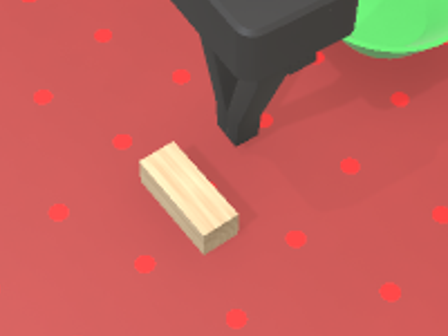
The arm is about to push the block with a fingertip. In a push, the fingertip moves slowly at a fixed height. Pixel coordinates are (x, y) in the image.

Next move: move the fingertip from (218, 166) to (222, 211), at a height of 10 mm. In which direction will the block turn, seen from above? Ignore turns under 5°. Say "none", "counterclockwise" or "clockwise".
clockwise
